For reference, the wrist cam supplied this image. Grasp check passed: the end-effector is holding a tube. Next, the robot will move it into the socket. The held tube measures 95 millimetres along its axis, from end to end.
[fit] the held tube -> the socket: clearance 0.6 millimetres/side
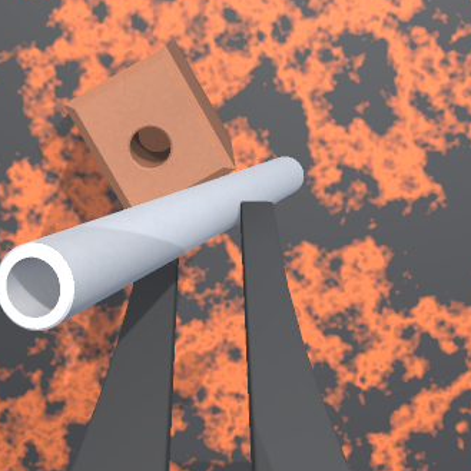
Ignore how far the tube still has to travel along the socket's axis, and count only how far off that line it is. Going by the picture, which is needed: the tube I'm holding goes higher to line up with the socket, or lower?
higher
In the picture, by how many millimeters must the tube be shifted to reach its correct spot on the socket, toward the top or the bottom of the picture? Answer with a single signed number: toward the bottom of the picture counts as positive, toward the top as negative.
-4 mm
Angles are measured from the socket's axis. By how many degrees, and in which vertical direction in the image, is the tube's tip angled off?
5° down
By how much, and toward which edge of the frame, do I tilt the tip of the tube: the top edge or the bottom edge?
5° toward the top edge
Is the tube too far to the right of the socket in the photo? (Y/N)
Y
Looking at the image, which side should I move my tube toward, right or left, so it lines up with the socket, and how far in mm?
Left, 26 mm
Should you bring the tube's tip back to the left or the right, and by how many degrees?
The left, 17°
